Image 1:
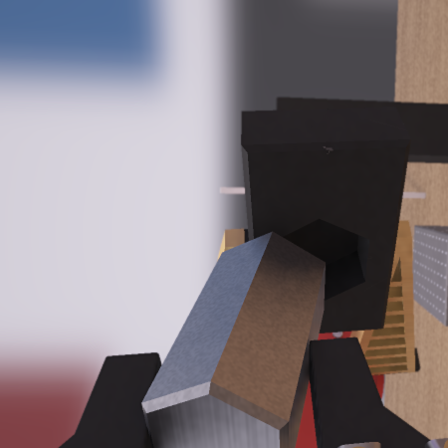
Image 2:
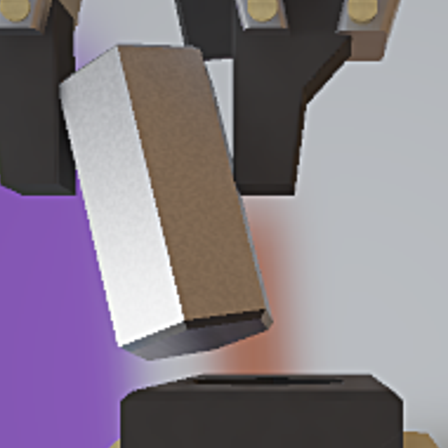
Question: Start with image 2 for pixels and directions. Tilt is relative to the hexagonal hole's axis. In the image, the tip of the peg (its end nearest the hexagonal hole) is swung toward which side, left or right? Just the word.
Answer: right
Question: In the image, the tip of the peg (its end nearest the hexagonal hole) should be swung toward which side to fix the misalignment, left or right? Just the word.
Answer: left
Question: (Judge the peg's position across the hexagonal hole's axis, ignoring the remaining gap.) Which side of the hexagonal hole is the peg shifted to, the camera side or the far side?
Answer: The far side, 3.5 mm.
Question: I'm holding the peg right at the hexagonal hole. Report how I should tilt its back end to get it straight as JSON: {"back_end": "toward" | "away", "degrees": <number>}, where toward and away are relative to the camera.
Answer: {"back_end": "toward", "degrees": 9}
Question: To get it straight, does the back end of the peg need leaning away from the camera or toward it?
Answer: Toward the camera
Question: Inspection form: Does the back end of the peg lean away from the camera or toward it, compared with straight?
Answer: The back end leans 9° away from the camera.
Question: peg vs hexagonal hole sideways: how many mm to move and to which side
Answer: 10.1 mm, right
